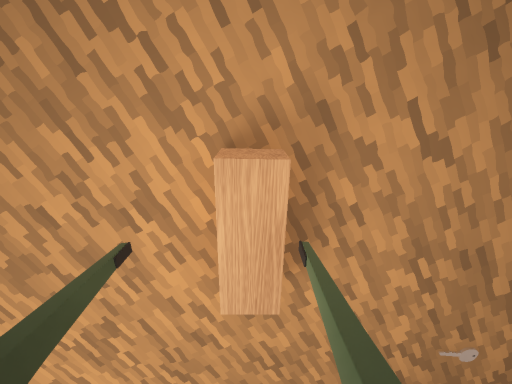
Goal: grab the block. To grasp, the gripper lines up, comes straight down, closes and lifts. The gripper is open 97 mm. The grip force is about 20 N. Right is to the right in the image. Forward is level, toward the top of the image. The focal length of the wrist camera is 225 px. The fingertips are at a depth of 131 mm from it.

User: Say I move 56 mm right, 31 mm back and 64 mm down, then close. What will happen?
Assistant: A finger hits the block on the way in.
